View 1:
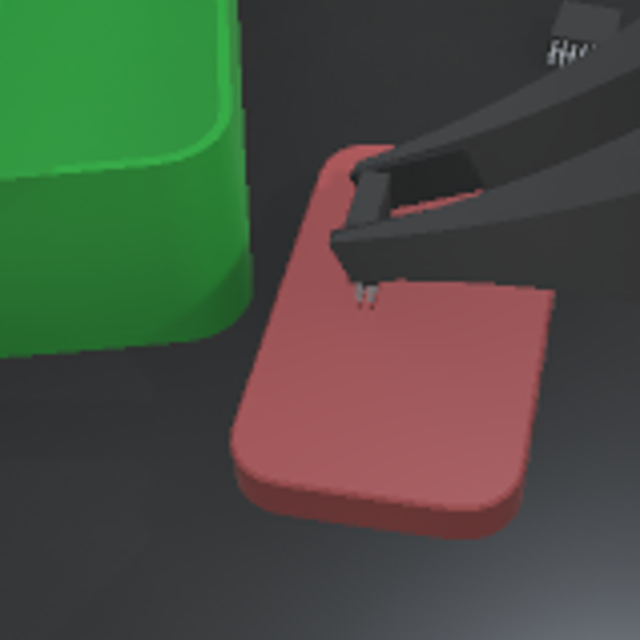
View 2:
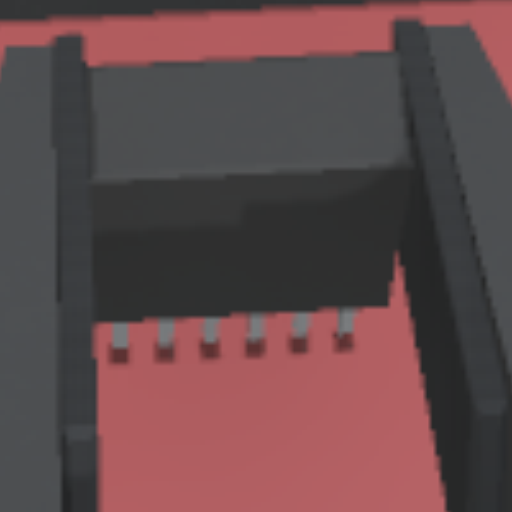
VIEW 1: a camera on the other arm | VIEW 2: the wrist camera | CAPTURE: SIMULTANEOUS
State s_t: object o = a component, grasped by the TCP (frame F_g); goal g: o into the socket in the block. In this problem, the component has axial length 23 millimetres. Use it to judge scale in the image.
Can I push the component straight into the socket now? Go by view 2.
Yes. It's lined up and straight, so push it straight in.
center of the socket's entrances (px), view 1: (372, 284)
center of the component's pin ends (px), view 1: (371, 279)
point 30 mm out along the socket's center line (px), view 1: (367, 178)
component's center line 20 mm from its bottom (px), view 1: (368, 210)
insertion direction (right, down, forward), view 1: [-0.04, 0.74, 0.67]
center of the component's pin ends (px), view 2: (231, 310)
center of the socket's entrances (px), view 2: (230, 324)
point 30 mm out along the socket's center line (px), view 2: (253, 65)
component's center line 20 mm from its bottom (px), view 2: (245, 144)
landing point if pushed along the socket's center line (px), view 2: (230, 322)
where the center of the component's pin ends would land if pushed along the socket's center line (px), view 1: (371, 284)
